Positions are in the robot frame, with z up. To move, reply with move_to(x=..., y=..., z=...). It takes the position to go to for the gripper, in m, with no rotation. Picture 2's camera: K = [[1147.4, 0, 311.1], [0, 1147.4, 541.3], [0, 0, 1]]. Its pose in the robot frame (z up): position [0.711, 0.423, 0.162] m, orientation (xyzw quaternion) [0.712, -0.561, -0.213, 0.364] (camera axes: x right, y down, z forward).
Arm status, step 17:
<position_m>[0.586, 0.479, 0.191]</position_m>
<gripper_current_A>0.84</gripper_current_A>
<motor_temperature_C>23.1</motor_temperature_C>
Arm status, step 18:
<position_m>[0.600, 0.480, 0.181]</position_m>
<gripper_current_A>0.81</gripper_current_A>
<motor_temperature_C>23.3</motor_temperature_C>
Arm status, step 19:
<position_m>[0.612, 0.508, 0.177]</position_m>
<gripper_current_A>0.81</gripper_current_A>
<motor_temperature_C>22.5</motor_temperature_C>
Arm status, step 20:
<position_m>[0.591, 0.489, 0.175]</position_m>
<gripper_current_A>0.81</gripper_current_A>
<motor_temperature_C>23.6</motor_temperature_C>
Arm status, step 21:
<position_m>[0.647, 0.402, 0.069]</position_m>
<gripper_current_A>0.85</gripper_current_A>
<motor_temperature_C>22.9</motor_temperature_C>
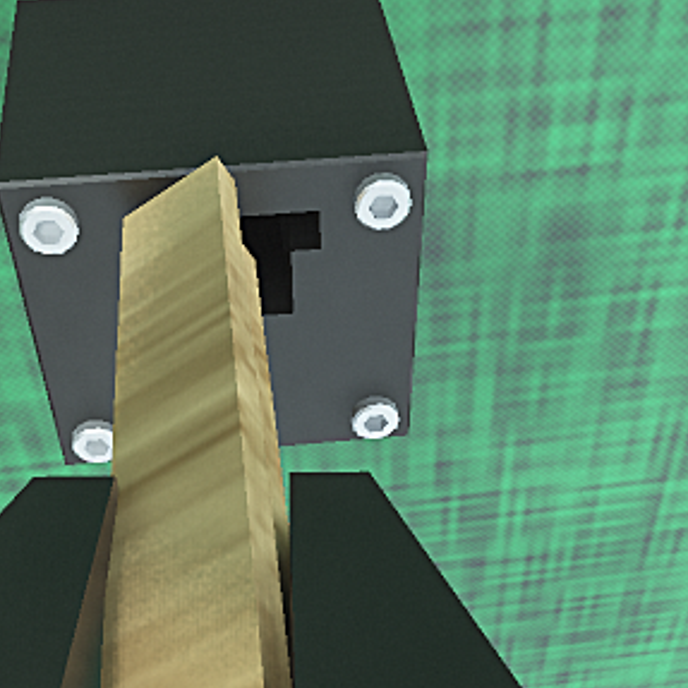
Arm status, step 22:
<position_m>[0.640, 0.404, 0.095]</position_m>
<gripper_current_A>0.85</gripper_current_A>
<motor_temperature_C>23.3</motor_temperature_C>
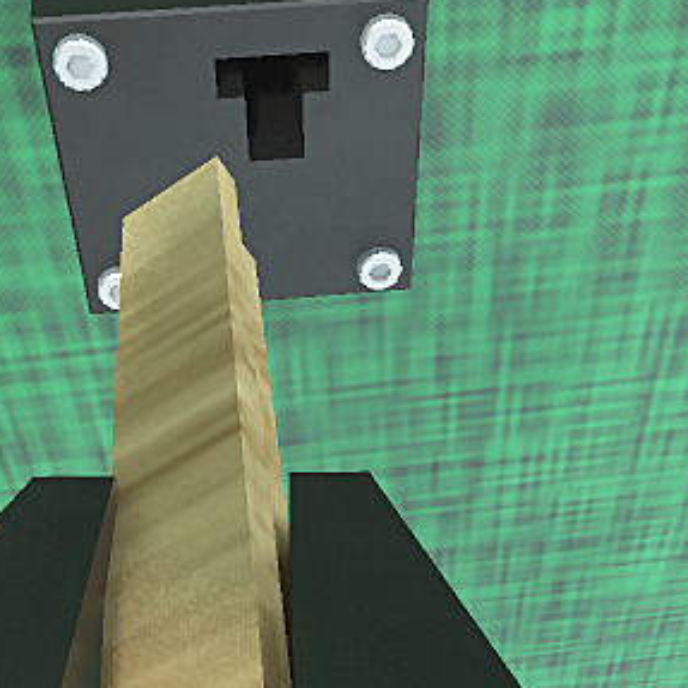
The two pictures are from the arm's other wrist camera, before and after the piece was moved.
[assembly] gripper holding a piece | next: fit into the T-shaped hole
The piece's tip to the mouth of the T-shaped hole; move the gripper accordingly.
move_to(x=0.643, y=0.393, z=0.067)
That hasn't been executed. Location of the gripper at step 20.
[0.591, 0.489, 0.175]
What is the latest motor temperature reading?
23.3 C
